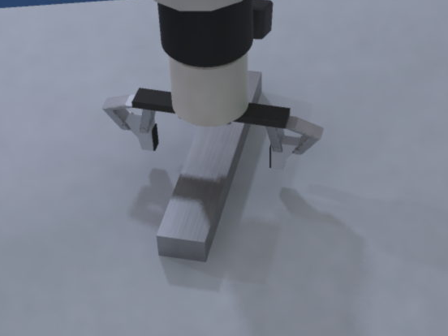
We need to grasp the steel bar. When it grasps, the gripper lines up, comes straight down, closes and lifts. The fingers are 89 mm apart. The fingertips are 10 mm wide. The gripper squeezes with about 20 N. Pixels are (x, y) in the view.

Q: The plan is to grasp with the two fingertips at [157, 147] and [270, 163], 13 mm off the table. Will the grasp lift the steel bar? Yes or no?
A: Yes
